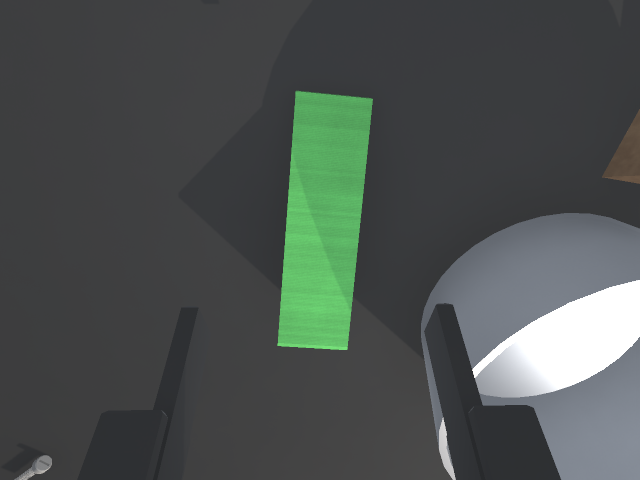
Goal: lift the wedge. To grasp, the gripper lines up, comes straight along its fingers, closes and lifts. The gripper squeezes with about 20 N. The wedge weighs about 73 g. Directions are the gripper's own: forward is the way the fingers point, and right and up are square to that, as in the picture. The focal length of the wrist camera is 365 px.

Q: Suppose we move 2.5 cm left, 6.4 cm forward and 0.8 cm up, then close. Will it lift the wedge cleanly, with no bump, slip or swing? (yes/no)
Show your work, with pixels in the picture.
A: Open fingertips: (173, 181) and (346, 180)
Their height above the table: 1.4 cm
Way in: a finger hits the wedge at (349, 202).
Answer: no

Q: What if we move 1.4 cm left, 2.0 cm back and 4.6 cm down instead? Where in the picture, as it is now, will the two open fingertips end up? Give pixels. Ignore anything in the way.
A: (187, 419) and (379, 416)

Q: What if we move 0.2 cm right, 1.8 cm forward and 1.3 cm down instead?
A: (227, 294) and (417, 292)
